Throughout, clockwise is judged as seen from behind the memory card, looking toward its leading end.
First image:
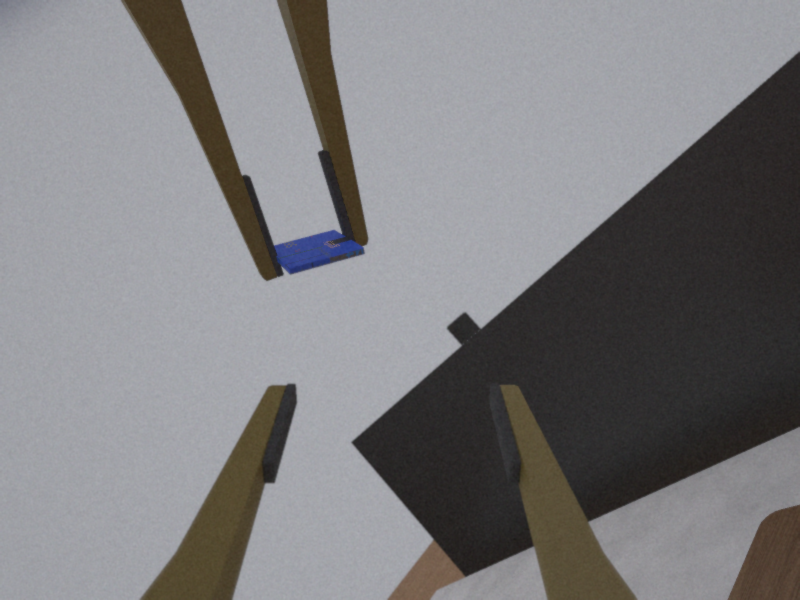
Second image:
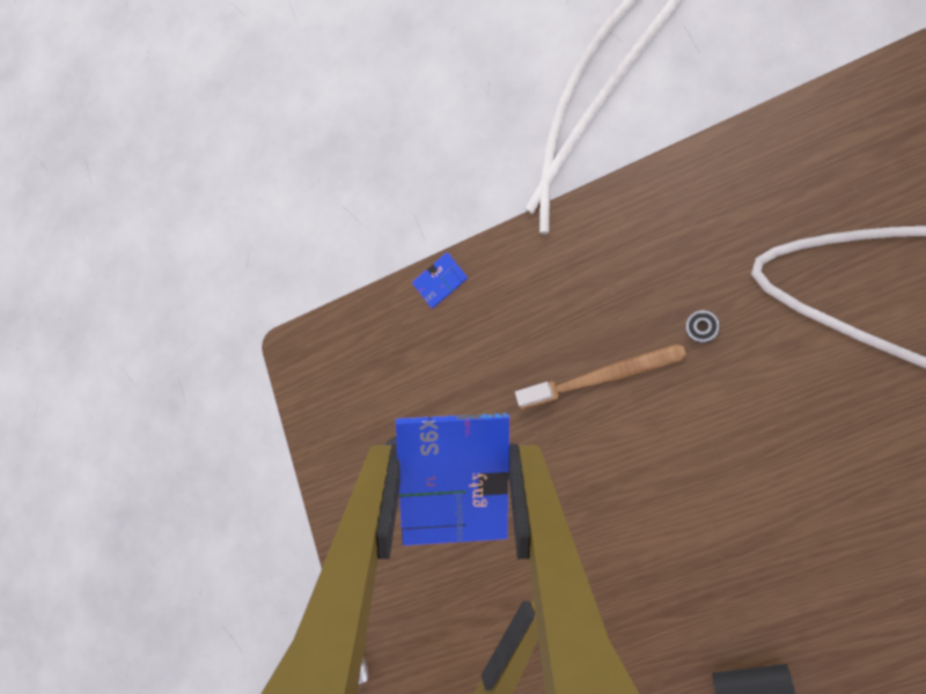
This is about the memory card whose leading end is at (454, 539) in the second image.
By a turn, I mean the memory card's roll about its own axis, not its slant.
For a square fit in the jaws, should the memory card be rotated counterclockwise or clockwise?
Clockwise
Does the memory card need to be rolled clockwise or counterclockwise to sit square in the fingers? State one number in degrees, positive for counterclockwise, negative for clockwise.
-5
